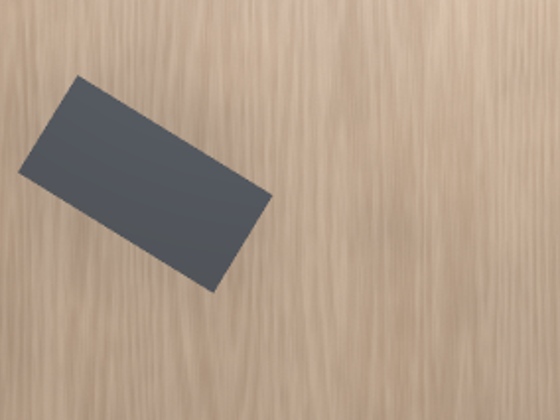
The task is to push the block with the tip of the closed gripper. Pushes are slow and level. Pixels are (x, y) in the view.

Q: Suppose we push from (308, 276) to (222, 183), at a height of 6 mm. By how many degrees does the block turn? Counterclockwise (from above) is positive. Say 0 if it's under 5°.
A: 12
